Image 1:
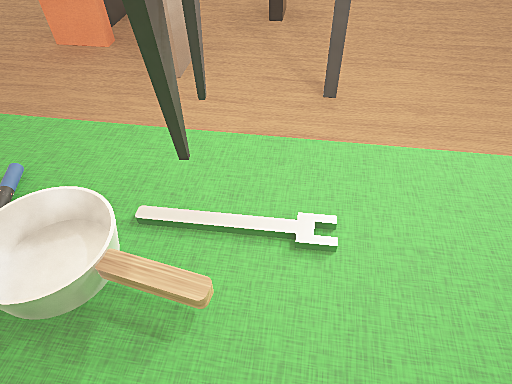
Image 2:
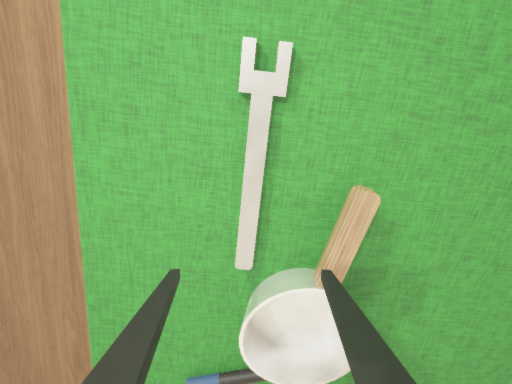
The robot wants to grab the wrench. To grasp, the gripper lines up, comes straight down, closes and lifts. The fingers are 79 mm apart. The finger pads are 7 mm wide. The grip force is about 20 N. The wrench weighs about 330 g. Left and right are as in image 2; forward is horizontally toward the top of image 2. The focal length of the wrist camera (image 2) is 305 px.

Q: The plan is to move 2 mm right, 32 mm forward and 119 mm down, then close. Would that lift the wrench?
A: Yes.

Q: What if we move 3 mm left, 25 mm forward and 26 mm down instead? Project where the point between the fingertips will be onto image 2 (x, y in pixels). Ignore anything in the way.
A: [246, 213]

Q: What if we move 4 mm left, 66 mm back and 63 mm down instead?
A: [246, 293]

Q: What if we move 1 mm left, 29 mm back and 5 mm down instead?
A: [249, 307]

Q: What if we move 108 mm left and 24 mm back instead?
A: [66, 308]
